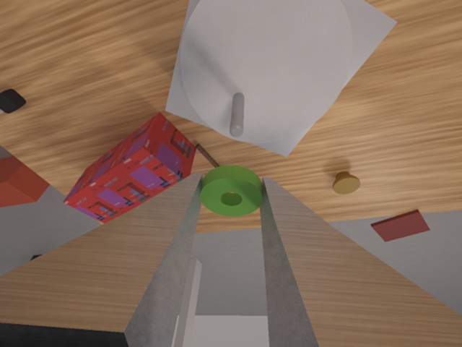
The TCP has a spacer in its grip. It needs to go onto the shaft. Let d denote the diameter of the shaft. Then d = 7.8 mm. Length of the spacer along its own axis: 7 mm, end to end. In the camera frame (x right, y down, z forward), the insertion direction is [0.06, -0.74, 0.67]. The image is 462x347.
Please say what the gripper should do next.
It's lined up and straight, so push it straight on.
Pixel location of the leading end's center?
(232, 186)
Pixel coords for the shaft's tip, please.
(236, 132)
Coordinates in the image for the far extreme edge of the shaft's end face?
(236, 136)
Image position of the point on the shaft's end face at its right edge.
(241, 132)
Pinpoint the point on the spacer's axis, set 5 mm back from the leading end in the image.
(231, 195)
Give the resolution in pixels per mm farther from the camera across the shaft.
1.5
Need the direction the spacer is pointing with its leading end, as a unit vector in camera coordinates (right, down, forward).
[0.06, -0.74, 0.67]
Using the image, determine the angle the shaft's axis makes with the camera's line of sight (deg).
35.5
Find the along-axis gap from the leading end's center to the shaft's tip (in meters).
0.0399
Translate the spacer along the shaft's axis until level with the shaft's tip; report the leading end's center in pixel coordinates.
(235, 132)
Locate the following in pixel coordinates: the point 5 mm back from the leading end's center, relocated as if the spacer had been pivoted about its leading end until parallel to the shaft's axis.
(231, 195)
